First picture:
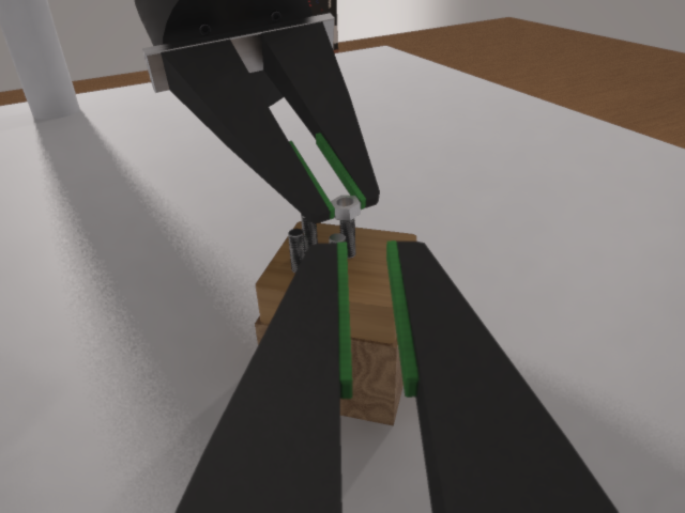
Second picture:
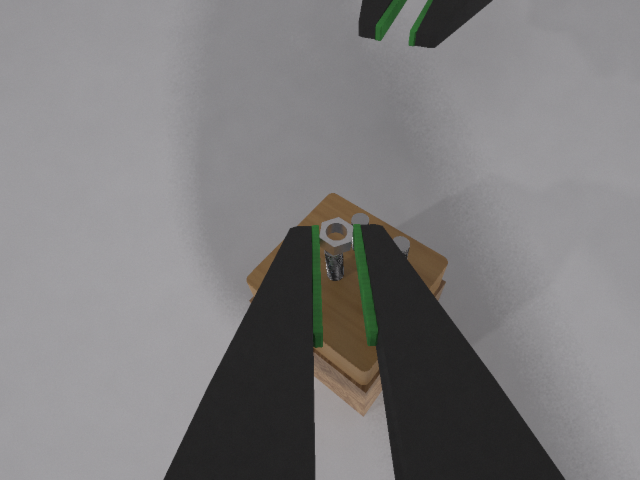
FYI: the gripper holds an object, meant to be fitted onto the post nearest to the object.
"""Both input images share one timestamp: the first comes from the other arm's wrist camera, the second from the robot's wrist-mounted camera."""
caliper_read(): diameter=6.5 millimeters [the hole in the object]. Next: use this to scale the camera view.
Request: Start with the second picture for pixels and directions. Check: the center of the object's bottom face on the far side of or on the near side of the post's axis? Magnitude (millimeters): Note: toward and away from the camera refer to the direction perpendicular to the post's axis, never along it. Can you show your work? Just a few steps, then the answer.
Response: The second picture: bottom at (335, 241), post at (333, 248)
The first picture: bottom at (346, 213), post at (347, 218)
Let g be the gap along the axis, d the offset away from the second picture's camera, and s the offset to the right in the second picture
s ≈ 0.9 mm
In the second picture it looks 2.3 mm out along the axis: 0.53 g + 0.85 d - 0.01 s = 2.3
In the first picture it looks 1.6 mm out along the axis: 0.87 g - 0.45 d - 0.22 s = 1.6
Solving: g = 2.6 mm, d = 1.1 mm
So: Far side, 1.1 mm
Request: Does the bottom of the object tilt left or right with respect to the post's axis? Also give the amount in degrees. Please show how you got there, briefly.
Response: Bottom at (335, 241)
10 mm back along its center line: (337, 221)
If it were straight, that would be at (334, 222)
The difference has a component of 2.7 px right
At about 3.47 px/mm, that's 2.7 / 3.47 = 0.8 mm
Its rear end leans asin(0.8 / 10) = 5° that way, so its bottom points left
So: Left, 5°
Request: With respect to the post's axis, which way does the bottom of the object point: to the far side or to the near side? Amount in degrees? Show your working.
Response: If it were straight, the object would be seen about 33° from end-on
It's seen about 34° from end-on
Its rear end leans 34 - 33 = 1° to the far side, so its bottom points to the near side
So: Near side, 1°
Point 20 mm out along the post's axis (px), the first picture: (345, 169)
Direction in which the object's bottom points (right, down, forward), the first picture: [0.09, 0.79, 0.60]
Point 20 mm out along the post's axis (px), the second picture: (330, 210)
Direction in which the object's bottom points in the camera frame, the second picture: [-0.01, 0.56, 0.83]
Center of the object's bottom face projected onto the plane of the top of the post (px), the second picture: (336, 245)
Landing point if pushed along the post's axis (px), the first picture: (346, 219)
